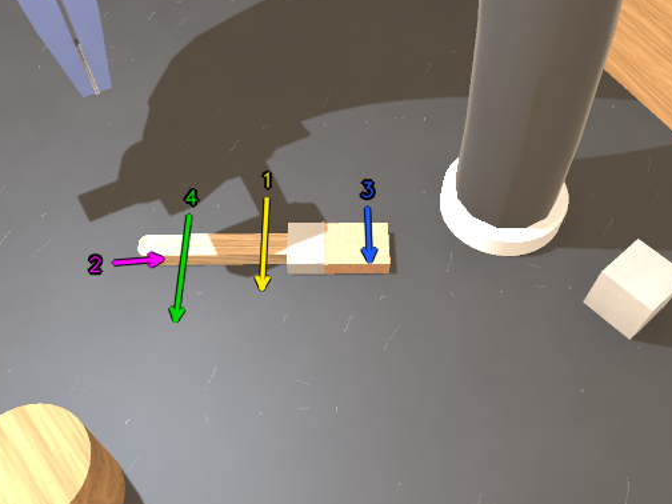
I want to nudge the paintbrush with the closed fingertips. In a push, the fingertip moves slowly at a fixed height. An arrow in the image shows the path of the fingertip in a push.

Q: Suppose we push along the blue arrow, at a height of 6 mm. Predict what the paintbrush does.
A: It slides, and turns clockwise by about 20° (seen from above).
